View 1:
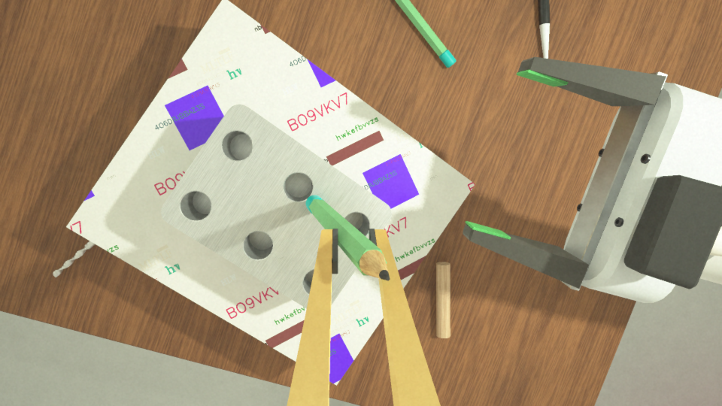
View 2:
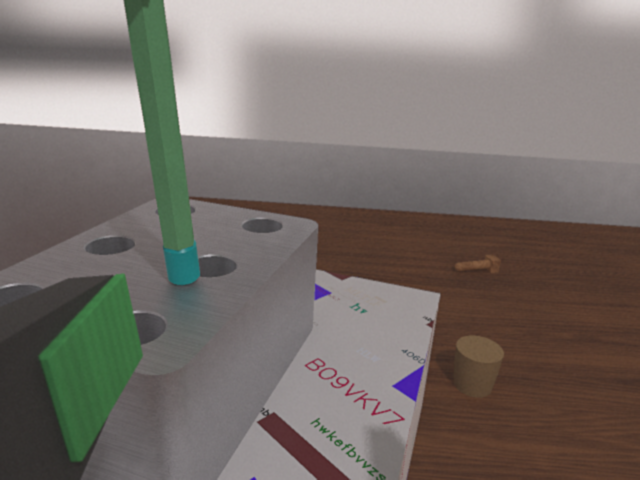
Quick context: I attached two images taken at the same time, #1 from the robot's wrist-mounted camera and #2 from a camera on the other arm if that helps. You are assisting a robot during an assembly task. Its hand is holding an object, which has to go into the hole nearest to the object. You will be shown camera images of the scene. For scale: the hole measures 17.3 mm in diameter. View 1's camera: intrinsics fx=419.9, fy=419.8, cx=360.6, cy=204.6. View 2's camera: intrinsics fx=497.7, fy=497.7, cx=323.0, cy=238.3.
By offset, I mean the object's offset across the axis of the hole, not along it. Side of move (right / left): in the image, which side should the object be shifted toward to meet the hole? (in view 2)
Right
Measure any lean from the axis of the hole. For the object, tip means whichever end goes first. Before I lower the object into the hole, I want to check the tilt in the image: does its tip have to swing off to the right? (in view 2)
No
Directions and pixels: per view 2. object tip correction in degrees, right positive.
-3
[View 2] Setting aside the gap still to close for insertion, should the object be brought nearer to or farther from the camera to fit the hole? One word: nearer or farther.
farther
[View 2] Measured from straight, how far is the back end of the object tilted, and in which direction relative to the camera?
7°, toward the camera
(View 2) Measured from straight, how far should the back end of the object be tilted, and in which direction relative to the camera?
7°, away from the camera
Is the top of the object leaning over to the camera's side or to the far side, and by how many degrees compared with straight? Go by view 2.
To the camera's side, 7 degrees.
